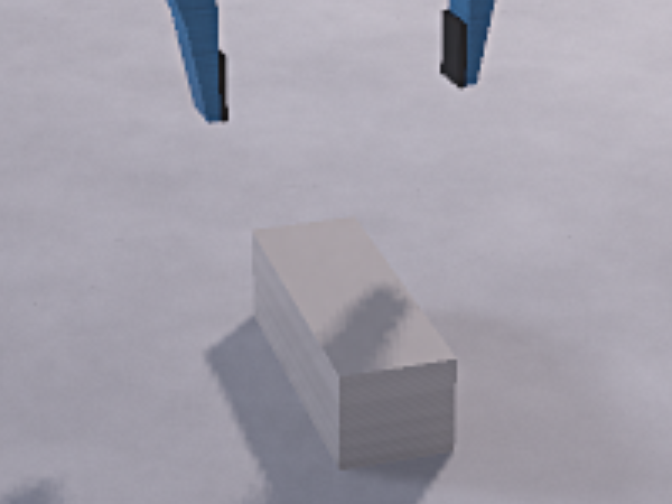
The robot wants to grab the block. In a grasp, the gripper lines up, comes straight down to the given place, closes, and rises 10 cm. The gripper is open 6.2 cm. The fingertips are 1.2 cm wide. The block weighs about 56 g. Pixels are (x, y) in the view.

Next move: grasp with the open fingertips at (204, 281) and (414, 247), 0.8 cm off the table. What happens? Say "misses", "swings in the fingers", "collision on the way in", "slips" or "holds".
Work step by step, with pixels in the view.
Way in: clear.
Between the pads: nothing. They close 0.4 cm to the side of it.
Answer: misses
